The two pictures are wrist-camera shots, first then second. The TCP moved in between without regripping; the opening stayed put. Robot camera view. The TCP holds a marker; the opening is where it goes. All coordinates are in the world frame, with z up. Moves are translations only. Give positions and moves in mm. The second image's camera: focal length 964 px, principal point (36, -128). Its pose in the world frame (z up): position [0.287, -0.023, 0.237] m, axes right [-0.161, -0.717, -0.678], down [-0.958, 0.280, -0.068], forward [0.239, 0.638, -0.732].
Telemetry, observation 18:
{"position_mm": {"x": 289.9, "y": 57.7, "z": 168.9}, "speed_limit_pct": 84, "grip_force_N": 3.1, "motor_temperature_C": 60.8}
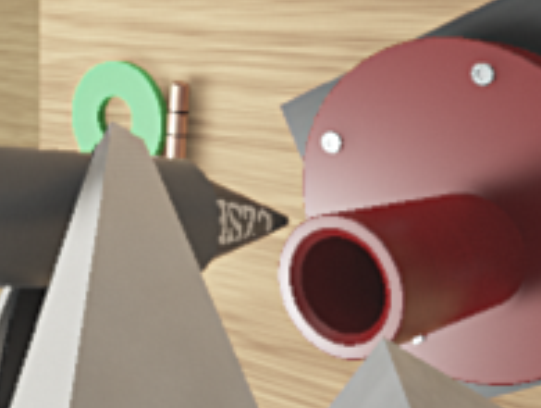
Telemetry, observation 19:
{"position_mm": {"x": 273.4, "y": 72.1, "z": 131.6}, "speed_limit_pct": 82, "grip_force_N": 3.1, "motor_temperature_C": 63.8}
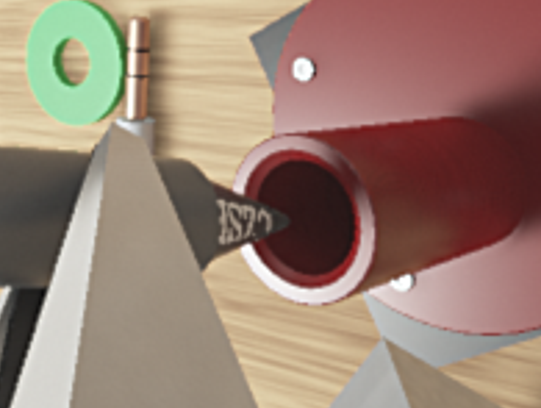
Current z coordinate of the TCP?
131.6
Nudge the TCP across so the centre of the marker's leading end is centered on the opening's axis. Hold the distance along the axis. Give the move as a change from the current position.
{"x": 0.3, "y": -1.8, "z": 0.0}
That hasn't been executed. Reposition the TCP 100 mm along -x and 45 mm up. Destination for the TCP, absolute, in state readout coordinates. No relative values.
{"x": 173.4, "y": 72.1, "z": 176.6}
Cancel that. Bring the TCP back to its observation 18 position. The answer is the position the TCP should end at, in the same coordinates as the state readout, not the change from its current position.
{"x": 289.9, "y": 57.7, "z": 168.9}
